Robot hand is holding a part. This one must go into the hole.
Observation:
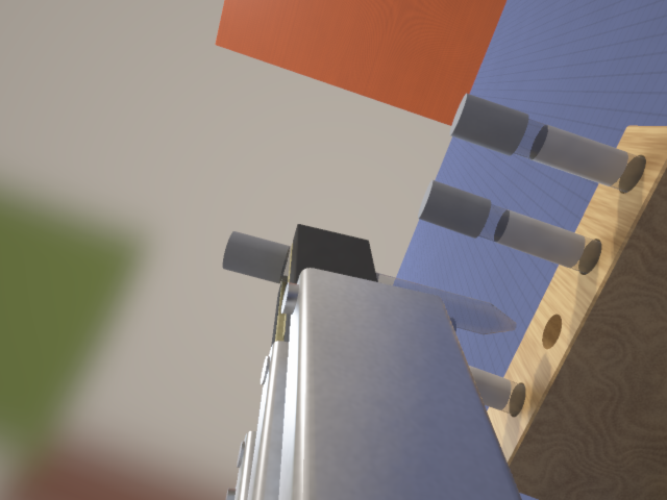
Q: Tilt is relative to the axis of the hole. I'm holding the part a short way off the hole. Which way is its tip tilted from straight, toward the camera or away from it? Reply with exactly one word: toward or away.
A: away
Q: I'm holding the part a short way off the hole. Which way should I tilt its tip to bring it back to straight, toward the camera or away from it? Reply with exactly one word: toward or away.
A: toward
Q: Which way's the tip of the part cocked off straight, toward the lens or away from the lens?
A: Away
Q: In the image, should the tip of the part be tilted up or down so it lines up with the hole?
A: down
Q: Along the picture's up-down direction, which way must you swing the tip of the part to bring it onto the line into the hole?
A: Downward
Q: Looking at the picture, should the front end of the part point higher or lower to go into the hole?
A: lower
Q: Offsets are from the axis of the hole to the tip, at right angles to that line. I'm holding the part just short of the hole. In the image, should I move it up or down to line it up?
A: up
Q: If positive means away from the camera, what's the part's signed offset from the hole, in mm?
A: +1 mm
